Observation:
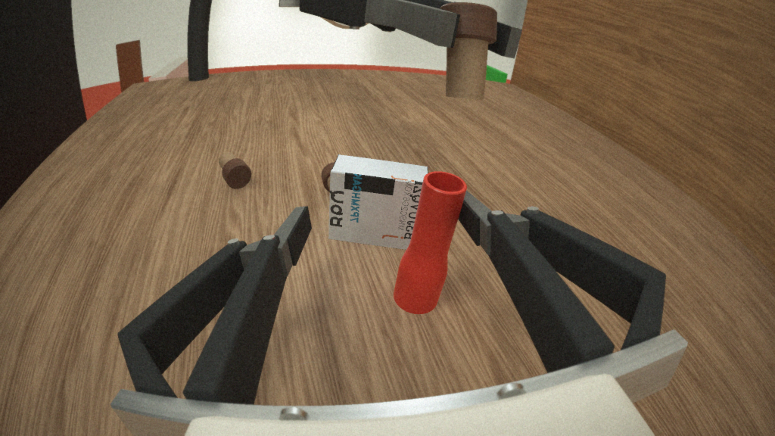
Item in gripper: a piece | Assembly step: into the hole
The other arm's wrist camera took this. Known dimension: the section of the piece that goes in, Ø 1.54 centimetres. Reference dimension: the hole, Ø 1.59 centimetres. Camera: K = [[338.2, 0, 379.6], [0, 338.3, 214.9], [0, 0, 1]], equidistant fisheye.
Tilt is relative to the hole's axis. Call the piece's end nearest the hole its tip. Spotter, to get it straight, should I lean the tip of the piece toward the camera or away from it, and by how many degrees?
Away from the camera, 10°
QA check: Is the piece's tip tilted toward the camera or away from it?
The tip is tilted 10° toward the camera.
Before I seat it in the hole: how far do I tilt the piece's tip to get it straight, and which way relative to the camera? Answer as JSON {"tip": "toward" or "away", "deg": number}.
{"tip": "away", "deg": 10}
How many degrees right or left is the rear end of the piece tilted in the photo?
8° left.
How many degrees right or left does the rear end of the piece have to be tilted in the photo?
8° right.
